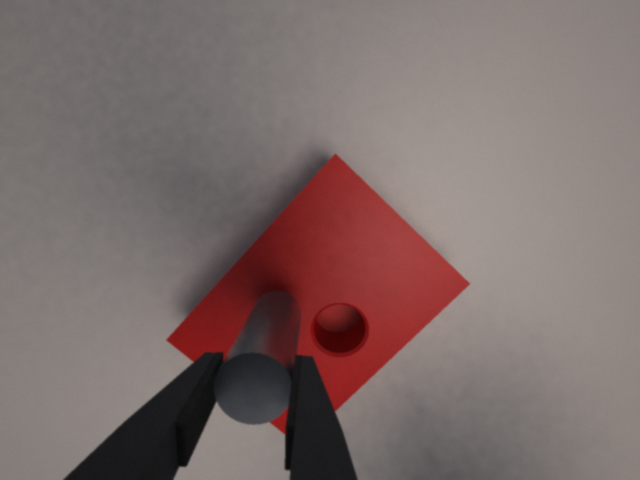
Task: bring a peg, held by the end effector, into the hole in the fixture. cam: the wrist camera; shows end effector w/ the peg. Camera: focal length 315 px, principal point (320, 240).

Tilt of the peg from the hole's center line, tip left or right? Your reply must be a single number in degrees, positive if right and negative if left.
0
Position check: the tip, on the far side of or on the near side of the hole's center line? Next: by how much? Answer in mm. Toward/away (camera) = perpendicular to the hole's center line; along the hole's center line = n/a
10.4 mm to the near side
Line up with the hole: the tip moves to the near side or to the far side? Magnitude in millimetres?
10.4 mm to the far side
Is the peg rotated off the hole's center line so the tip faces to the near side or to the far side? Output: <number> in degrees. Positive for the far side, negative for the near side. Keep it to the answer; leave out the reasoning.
+2
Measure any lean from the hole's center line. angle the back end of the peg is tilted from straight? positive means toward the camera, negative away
+2°
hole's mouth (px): (339, 330)
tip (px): (277, 313)
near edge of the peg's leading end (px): (278, 290)
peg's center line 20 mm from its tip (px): (269, 338)
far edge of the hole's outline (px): (337, 354)
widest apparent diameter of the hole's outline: 52 px
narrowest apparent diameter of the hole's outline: 49 px
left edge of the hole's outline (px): (313, 328)
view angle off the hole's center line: 27°
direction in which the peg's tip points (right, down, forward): [-0.01, -0.15, 0.99]
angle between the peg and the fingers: 3°
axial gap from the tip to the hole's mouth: 10.8 mm
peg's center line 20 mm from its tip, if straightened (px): (269, 340)
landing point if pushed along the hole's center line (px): (280, 303)
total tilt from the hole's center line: 2°
